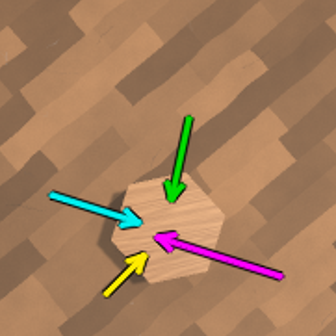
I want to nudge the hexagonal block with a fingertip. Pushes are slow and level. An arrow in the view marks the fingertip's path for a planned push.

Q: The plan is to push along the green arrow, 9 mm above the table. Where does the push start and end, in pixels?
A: From [189, 118] to [171, 198]

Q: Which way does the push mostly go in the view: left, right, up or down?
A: down

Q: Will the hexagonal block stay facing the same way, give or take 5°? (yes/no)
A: yes
